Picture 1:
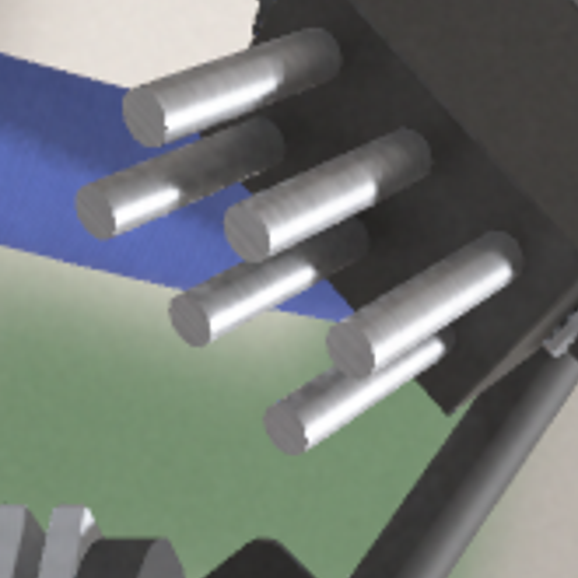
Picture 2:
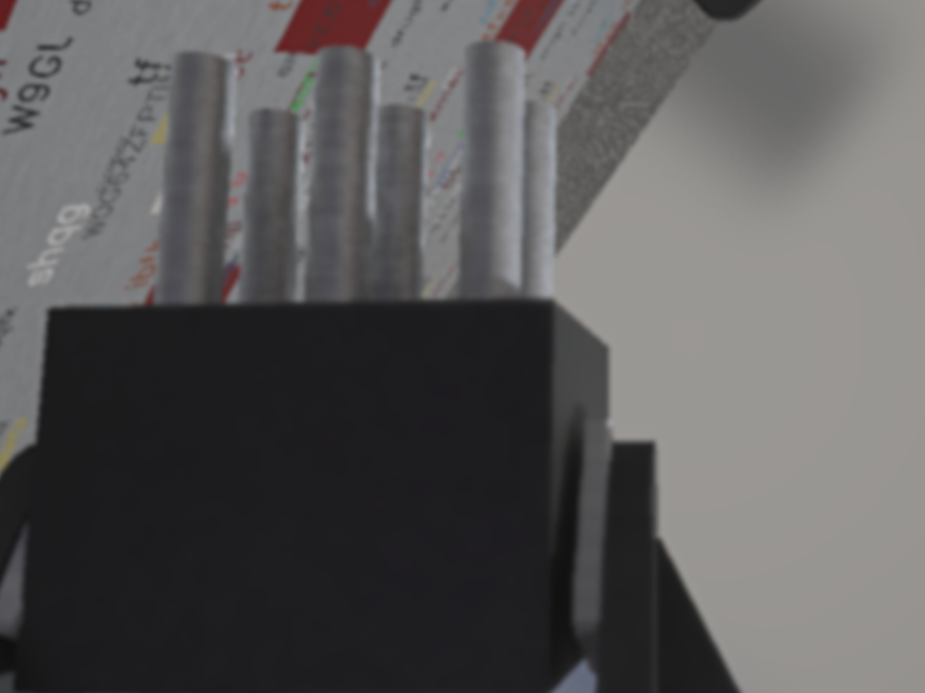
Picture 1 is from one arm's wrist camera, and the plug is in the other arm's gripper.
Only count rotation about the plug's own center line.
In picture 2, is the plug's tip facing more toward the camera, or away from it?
away

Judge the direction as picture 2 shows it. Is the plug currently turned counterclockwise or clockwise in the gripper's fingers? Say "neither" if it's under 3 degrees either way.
counterclockwise

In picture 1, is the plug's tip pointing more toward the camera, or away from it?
toward

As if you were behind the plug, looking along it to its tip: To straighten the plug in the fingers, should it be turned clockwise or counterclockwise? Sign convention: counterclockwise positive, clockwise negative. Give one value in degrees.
-4.1

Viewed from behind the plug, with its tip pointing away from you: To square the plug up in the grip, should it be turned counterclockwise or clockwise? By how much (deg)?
4.1 degrees clockwise
